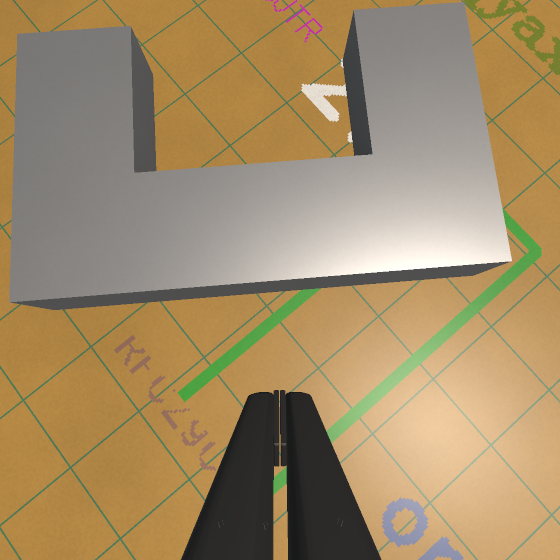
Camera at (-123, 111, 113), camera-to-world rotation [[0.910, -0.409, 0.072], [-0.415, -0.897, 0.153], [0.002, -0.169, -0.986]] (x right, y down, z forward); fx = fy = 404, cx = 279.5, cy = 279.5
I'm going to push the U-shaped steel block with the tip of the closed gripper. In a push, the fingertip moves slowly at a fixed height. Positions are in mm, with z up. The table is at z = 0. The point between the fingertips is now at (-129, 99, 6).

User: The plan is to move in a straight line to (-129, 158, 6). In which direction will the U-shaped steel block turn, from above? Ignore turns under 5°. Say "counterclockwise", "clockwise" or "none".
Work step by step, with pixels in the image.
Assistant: The push goes from (279, 401) to (191, 201).
In the image, it goes mostly up.
The center of mass is at (256, 180). Projected to the push's height, it's at (257, 185).
The push's line passes left of the center of mass.
Pushing up, left of the center of mass, turns it clockwise.
Answer: clockwise
